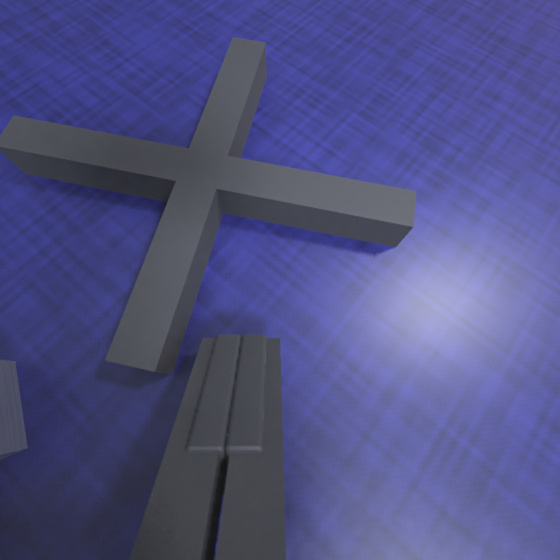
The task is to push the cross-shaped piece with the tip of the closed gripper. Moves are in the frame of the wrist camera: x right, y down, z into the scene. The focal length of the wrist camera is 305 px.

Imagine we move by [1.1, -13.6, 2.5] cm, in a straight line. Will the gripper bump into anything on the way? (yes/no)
yes

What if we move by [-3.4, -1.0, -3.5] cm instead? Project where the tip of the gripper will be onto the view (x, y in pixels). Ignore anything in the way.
[65, 350]

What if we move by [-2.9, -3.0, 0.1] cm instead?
[156, 263]
